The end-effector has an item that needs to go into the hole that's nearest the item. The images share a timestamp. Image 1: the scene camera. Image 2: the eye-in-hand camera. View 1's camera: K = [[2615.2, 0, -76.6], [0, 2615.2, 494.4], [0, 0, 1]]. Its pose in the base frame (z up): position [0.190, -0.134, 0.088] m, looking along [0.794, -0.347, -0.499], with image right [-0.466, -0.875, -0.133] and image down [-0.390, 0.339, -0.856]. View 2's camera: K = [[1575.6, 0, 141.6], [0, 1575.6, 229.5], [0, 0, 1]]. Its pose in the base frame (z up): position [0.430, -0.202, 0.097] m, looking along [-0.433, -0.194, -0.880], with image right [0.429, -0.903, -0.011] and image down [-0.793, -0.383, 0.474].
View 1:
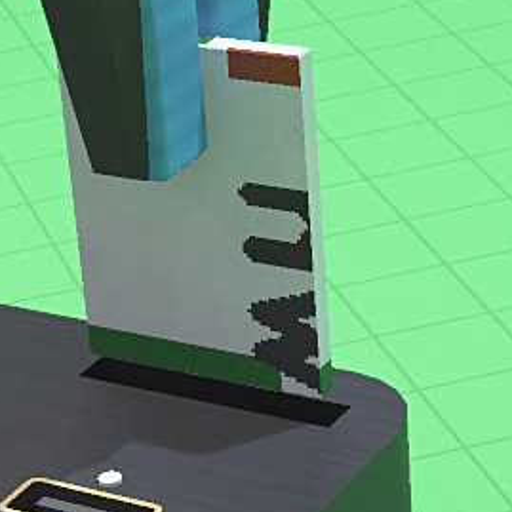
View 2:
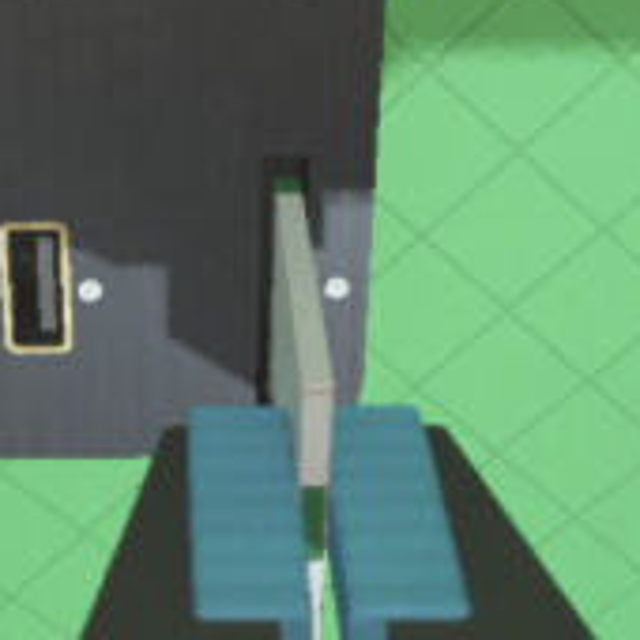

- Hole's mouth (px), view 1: (211, 390)
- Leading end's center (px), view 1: (208, 371)
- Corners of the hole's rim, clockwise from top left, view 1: (78, 376), (102, 356), (351, 406), (329, 428)
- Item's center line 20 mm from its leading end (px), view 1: (190, 168)
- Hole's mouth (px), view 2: (281, 286)
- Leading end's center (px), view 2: (282, 297)
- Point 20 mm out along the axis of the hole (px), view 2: (298, 414)
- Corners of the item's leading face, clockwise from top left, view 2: (274, 177), (298, 176), (290, 408), (268, 408)
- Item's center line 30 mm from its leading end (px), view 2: (310, 509)
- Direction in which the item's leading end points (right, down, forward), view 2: [0.01, -0.47, 0.88]
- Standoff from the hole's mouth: 2 mm
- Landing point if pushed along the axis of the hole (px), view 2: (281, 286)
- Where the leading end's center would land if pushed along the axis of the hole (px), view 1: (210, 390)
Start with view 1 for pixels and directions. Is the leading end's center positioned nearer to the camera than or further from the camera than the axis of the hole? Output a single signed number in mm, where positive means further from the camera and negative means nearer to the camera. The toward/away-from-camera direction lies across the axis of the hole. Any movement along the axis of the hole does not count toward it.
0
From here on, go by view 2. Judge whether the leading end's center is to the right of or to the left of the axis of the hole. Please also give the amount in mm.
0 mm
